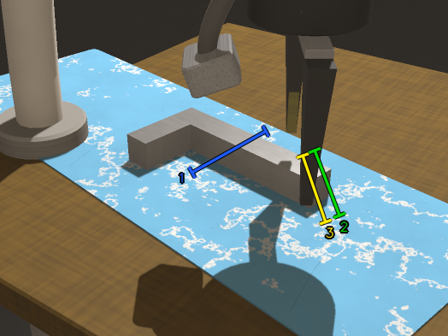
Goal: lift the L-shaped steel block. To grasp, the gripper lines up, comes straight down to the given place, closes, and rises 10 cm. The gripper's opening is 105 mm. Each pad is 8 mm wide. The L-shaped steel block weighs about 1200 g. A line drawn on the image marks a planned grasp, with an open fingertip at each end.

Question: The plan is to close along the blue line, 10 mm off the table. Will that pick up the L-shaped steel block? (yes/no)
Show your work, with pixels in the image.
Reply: Open fingertips: (192, 172) and (265, 131)
Way in: clear.
The fingers overlap it by 17 mm from their tips.
Width at the pads: 26 mm
Once gripped, the pads press on it head-on.
Weight: about 1200 g
Center of mass: (224, 150), 9 mm horizontally from the middle of where it's gripped
The pads can hold that.
Answer: yes
